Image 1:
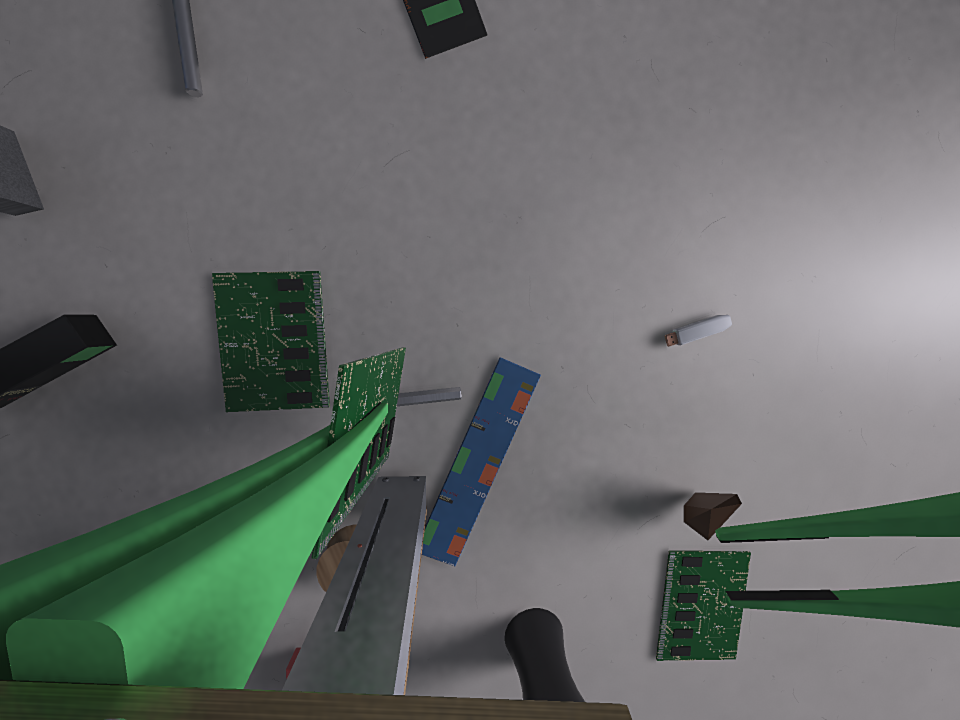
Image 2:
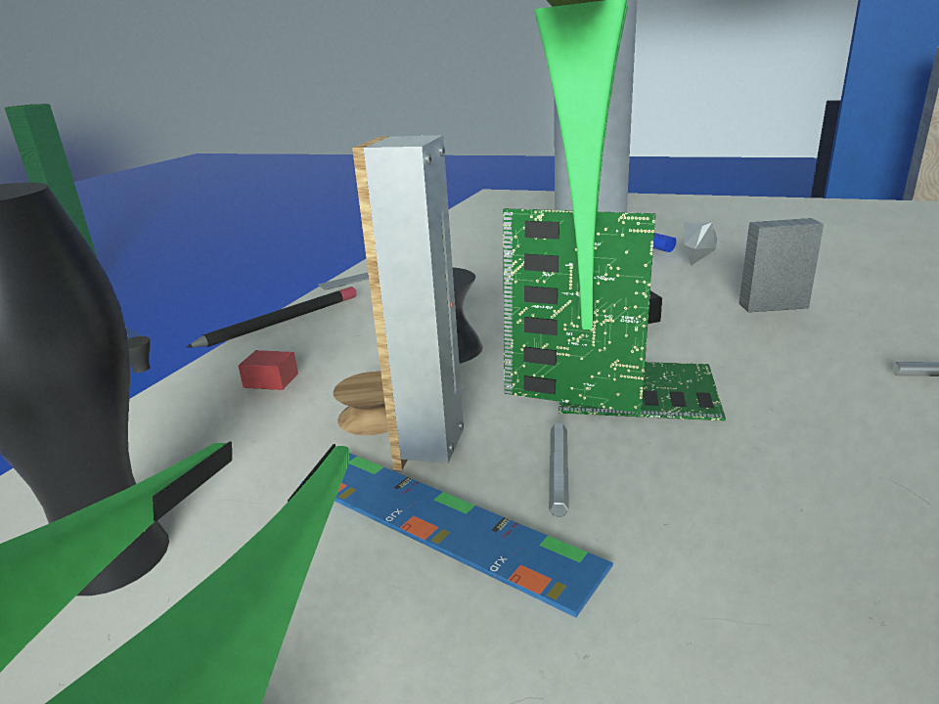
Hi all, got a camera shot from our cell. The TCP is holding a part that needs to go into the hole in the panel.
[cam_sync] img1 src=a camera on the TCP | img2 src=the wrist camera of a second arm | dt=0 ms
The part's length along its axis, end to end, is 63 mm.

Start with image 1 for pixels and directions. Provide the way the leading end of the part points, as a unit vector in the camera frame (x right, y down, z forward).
[-0.17, 0.98, 0.08]
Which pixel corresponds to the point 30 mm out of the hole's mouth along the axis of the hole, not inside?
(369, 481)
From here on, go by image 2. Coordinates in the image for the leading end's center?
(504, 305)
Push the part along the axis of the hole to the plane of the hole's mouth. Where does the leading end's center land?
(451, 303)
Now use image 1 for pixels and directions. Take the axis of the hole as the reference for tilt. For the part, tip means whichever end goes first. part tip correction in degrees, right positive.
9
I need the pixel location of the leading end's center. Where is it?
(360, 494)
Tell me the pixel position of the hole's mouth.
(370, 545)
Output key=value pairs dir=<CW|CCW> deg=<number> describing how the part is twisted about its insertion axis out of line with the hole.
dir=CW deg=5
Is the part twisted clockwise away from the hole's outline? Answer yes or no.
Yes
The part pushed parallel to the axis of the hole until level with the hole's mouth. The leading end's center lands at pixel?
(361, 547)
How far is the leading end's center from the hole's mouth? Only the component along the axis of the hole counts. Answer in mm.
24.4 mm
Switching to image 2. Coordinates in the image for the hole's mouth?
(449, 308)
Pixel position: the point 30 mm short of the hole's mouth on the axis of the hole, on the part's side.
(515, 310)
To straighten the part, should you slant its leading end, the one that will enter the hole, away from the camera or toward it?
toward
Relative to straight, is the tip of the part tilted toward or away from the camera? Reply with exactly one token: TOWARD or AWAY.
AWAY
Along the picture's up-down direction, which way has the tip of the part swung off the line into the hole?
Upward
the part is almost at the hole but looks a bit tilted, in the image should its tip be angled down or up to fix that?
its tip should be angled down.
